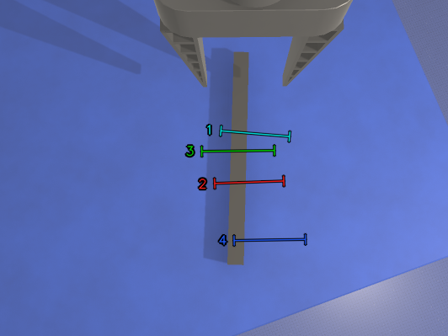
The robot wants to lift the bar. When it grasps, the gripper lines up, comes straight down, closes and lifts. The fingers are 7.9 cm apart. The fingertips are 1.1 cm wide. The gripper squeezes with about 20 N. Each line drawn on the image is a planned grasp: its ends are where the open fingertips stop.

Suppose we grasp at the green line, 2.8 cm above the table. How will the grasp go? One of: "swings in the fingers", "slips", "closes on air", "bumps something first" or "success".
closes on air
